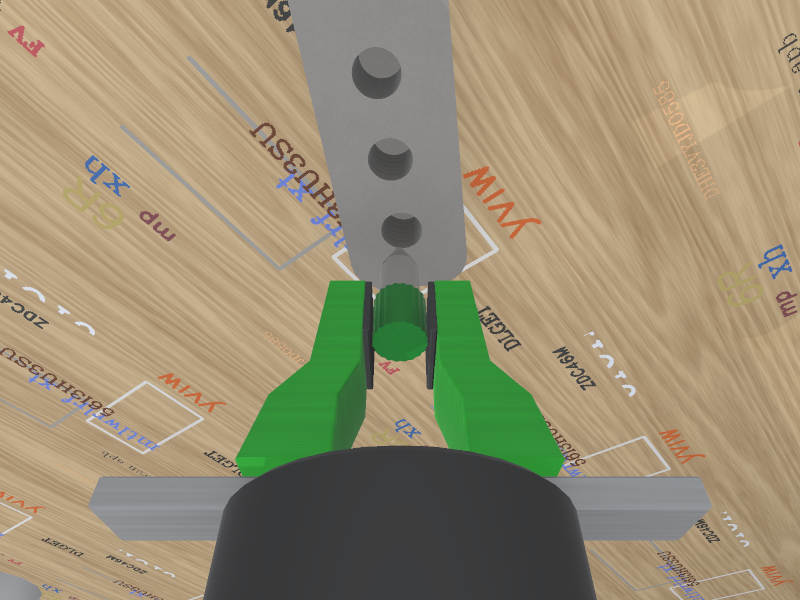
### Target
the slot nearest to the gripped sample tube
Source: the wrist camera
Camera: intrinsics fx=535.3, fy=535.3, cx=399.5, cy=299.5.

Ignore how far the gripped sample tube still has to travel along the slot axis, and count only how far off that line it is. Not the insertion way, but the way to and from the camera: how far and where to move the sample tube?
4 mm closer to the camera
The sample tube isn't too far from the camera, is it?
Yes, it is.
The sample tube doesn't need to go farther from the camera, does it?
No, it doesn't.
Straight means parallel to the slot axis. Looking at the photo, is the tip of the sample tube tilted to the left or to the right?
To the left.
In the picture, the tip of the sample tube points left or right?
left
